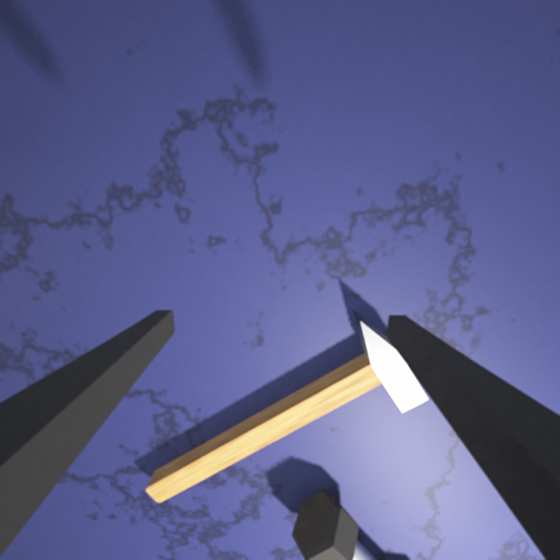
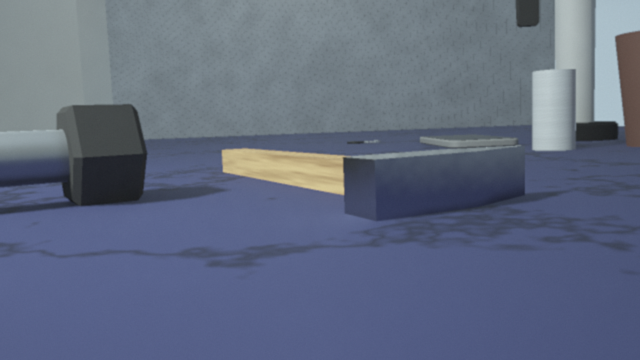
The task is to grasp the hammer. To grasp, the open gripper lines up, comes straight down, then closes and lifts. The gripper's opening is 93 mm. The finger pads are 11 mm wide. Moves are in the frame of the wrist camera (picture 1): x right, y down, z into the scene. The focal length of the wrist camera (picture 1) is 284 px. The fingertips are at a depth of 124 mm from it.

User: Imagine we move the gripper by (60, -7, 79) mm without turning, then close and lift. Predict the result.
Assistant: The fingers miss it, and close on air.

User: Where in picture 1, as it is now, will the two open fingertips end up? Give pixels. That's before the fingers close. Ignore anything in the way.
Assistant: (298, 294) and (429, 297)

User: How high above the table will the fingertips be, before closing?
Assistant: 4 mm
